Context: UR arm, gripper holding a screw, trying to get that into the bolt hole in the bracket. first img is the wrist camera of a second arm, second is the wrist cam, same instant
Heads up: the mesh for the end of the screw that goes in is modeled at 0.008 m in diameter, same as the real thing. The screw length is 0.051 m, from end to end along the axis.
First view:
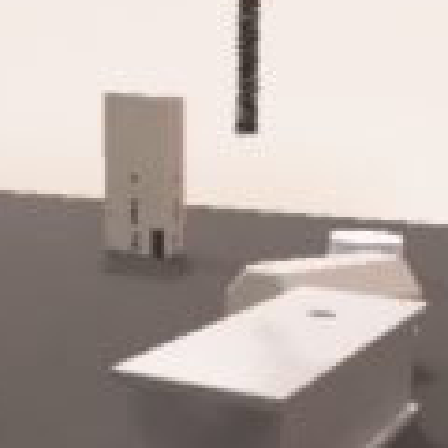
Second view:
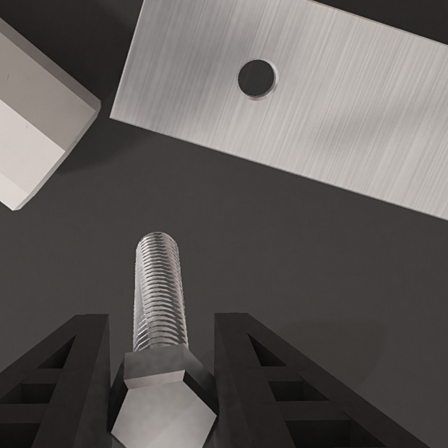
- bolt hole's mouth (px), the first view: [324, 313]
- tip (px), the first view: [246, 135]
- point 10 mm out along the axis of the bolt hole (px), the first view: [326, 276]
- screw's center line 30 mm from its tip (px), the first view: [248, 15]
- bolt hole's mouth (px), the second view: [257, 79]
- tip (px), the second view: [157, 250]
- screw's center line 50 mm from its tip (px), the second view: [163, 419]
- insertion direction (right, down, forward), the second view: [0.00, -0.31, 0.95]
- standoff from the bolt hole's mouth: 42.8 mm
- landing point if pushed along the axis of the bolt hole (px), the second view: [157, 182]
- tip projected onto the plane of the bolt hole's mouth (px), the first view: [242, 289]
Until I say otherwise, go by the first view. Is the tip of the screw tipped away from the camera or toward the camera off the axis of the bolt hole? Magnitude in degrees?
away, 0.9 degrees
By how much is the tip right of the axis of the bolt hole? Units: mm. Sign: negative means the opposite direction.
-23.3
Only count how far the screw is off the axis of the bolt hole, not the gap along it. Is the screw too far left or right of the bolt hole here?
left
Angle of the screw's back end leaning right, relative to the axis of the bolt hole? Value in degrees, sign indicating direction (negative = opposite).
-0.5
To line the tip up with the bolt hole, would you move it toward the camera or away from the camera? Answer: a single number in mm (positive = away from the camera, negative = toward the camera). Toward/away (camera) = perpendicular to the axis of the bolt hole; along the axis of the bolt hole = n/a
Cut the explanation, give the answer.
-26.3
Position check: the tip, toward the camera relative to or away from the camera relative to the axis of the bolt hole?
away
